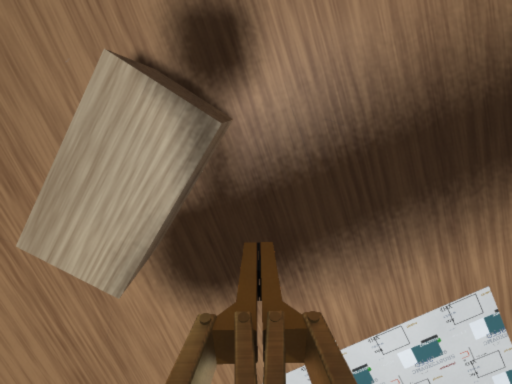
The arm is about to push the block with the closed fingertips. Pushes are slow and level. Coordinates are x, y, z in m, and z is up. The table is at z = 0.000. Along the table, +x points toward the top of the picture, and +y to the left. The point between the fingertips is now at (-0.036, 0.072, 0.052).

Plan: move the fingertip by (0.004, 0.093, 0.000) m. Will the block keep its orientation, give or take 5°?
No

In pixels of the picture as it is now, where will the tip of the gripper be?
(95, 250)

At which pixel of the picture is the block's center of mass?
(139, 174)

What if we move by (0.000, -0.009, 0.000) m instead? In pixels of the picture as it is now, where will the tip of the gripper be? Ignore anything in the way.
(273, 257)

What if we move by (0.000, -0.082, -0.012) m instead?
(393, 248)

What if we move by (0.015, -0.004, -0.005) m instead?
(265, 230)

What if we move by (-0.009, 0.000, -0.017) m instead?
(258, 256)

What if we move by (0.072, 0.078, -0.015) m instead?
(118, 126)

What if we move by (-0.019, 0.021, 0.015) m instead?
(220, 302)

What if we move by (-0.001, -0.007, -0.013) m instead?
(269, 248)

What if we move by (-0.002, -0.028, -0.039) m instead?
(297, 232)
